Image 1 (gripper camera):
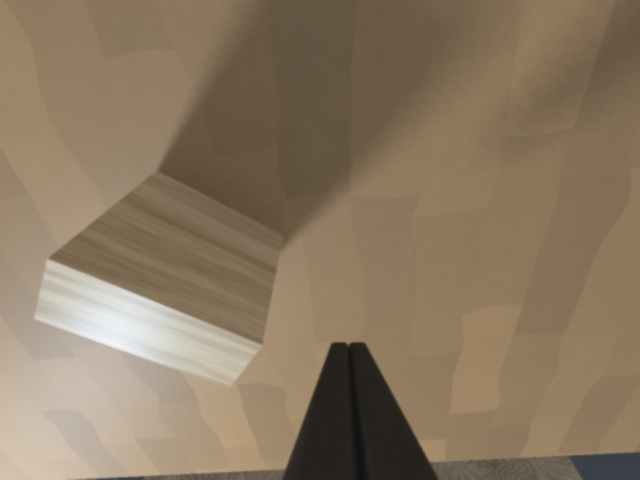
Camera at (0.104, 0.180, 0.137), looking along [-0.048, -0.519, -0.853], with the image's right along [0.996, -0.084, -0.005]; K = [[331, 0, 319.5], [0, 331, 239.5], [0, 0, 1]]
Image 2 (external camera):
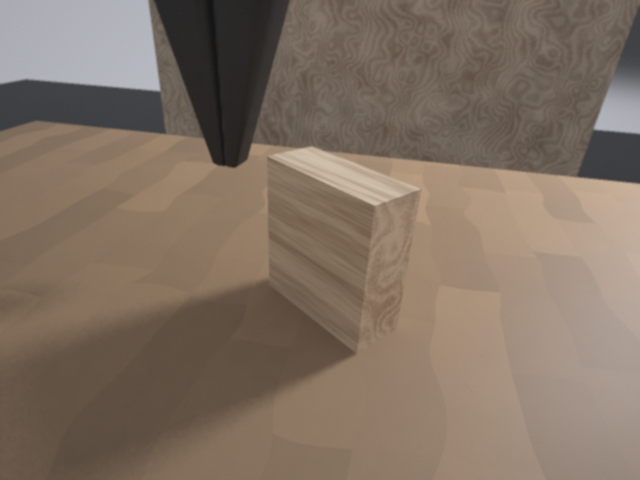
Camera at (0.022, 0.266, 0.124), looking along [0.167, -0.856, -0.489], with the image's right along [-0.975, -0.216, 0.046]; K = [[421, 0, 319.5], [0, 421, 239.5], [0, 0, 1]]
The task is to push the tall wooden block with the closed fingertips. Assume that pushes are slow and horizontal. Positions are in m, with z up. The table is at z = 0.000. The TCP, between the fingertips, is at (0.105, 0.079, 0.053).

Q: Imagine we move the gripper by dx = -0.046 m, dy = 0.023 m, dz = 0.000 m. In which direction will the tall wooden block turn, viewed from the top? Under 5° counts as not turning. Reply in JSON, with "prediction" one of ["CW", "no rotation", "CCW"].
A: {"prediction": "no rotation"}

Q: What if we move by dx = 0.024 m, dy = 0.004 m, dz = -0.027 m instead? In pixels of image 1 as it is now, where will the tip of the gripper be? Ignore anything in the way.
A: (397, 291)

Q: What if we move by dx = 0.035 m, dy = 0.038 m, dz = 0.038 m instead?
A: (515, 366)

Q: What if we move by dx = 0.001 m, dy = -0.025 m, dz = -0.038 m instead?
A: (346, 324)

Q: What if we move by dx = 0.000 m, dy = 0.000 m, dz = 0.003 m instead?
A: (348, 358)

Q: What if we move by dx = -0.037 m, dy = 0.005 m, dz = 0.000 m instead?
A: (248, 348)

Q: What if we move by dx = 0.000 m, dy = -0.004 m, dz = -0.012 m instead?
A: (346, 335)

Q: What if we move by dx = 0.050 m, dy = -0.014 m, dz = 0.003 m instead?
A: (480, 376)
